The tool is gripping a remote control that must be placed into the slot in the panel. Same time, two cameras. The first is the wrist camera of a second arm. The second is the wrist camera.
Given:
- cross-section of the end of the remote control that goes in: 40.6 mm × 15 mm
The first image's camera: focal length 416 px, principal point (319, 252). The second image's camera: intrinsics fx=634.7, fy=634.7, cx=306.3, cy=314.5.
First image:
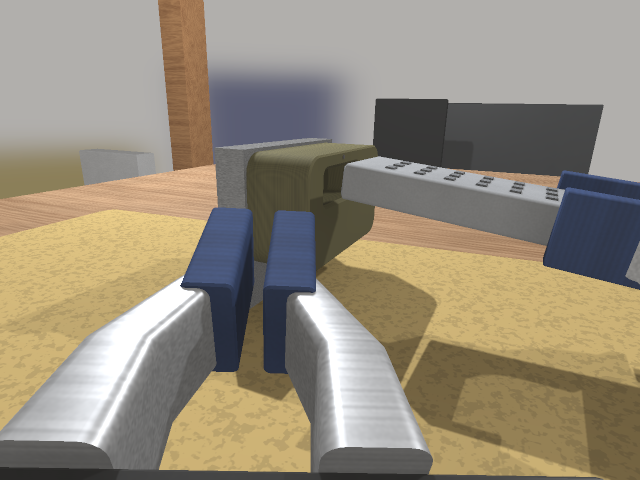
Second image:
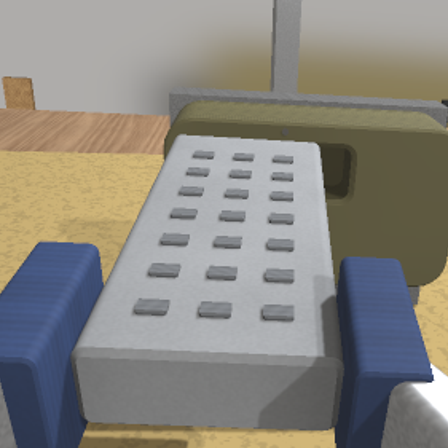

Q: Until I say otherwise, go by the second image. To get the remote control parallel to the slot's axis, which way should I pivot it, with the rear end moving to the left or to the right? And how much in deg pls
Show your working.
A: Tip at (247, 163)
50 mm back along its center line: (234, 243)
If it were straight, that would be at (244, 222)
The difference has a component of 12.0 px to the left
At about 4.61 px/mm, that's 12.0 / 4.61 = 2.6 mm
Its rear end leans asin(2.6 / 50) = 3° that way, so its tip points to the right
=> right, 3°
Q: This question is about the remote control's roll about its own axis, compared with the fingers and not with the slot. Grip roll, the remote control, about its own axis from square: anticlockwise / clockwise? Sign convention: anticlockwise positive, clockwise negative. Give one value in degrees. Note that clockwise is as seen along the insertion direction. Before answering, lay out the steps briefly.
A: Across its tip, its midline runs from (179, 159) to (314, 167)
Square in the fingers, that would run from (179, 159) to (314, 167)
So it's rolled about 0°
=> 0
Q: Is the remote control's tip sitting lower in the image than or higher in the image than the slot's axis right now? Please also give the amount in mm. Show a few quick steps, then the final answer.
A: Tip at (247, 163), slot at (283, 173)
Gap along the axis ≈ 13.1 mm
Pushed straight in, it lands at (247, 152)
Its miss has a component of 21.4 px toward the top of the picture
Scale that way ≈ 3.25 px/mm
Offset = 21.4 / 3.25 = 6.6 mm
=> higher, 6.6 mm
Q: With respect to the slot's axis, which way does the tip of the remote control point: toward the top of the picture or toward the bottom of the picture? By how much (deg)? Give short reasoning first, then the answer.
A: Tip at (247, 163)
50 mm back along its center line: (234, 243)
If it were straight, that would be at (244, 222)
The difference has a component of 21.0 px toward the bottom of the picture
At about 4.35 px/mm, that's 21.0 / 4.35 = 4.8 mm
Its rear end leans asin(4.8 / 50) = 6° that way, so its tip points toward the top of the picture
=> up, 6°
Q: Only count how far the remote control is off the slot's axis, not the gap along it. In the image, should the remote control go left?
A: No
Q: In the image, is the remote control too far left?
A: Yes
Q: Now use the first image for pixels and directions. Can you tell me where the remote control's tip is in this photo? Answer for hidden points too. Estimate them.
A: (360, 175)
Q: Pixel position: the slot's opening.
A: (342, 182)
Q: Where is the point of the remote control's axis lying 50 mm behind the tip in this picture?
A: (472, 198)
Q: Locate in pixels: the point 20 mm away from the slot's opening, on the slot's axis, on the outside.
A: (381, 186)
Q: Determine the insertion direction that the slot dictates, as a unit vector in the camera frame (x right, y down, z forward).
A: [-0.90, -0.15, 0.40]
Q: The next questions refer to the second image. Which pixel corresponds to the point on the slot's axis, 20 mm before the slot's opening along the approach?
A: (286, 192)
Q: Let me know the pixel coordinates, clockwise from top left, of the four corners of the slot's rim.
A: (215, 143), (353, 149), (348, 201), (215, 196)
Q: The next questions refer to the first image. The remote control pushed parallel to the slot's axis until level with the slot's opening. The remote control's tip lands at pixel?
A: (333, 173)
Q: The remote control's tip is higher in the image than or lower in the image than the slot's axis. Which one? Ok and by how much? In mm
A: higher, 4.0 mm
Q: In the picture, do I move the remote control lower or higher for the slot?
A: Move it lower in the picture.
